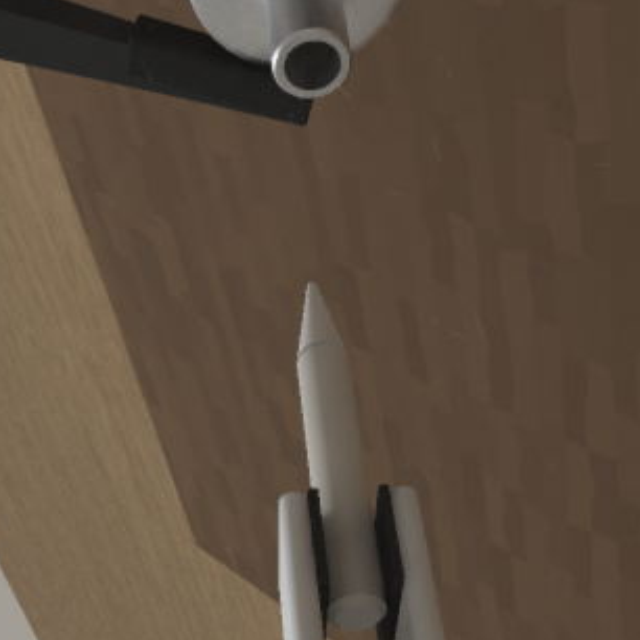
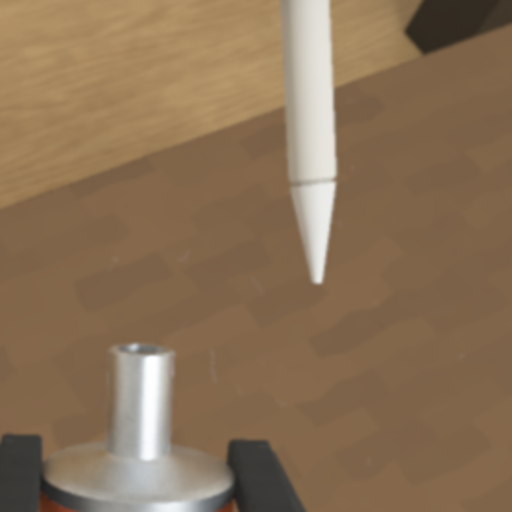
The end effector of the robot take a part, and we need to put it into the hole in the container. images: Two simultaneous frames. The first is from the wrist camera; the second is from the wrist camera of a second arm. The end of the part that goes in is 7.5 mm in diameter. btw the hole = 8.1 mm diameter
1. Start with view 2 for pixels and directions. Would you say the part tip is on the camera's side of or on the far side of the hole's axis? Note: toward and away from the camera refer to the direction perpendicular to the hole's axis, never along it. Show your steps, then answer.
View 2: leading end at x=317, y=282, hole at x=141, y=349
View 1: leading end at x=312, y=285, hole at x=312, y=66
Let g be the gap along the axis, d the offset away from view 2's camera, and s the offset to the right in view 2
s ≈ 29.4 mm
In view 2 it looks 12.9 mm out along the axis: 0.99 g + 0.17 d - 0.02 s = 12.9
In view 1 it looks -4.8 mm across the axis (right is positive): 0.86 d - 0.51 s = -4.8
Solving: g = 11.6 mm, d = 11.9 mm
=> Far side
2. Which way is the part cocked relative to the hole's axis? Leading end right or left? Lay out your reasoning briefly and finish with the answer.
Leading end at x=317, y=282
30 mm back along its center line: x=308, y=105
If it were straight, that would be at x=331, y=105
The difference has a component of 23.1 px left
At about 6.13 px/mm, that's 23.1 / 6.13 = 3.8 mm
Its rear end leans asin(3.8 / 30) = 7° that way, so its leading end points right
=> Right
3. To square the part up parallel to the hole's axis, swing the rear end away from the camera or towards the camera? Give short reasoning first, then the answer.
If it were straight, the part would be seen about 85° from end-on
It's seen about 81° from end-on
Its rear end leans 85 - 81 = 4° towards the camera, so its leading end points away from the camera
=> Away
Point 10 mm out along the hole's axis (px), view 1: x=319, y=114
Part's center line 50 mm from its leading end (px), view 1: x=345, y=530
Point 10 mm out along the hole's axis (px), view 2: x=143, y=291
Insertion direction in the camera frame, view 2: [-0.02, 0.98, 0.21]
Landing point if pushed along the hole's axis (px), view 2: x=311, y=346
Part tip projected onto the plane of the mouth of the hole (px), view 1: x=305, y=233
